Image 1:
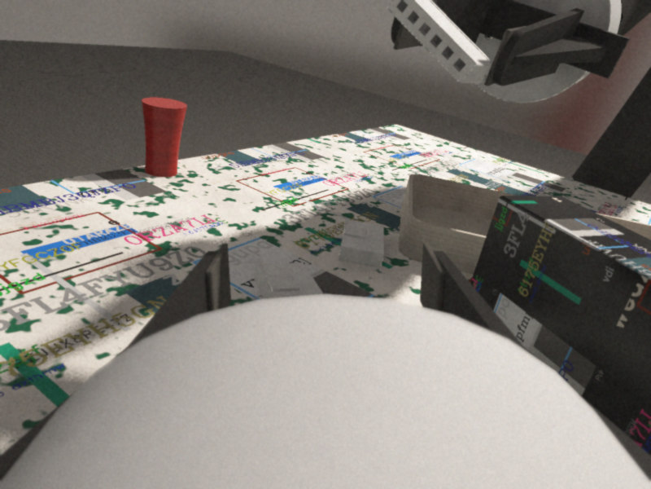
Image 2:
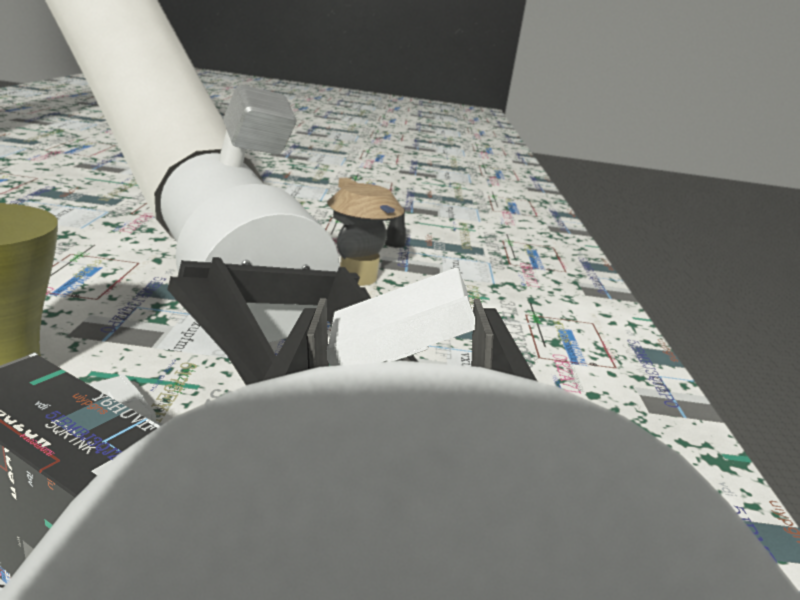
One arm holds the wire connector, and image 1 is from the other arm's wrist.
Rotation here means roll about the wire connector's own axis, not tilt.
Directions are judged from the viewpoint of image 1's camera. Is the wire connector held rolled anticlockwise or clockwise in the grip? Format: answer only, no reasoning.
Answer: clockwise
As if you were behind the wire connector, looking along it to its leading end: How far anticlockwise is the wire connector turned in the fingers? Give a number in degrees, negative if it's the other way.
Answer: 22
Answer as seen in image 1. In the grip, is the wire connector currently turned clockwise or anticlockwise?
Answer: clockwise
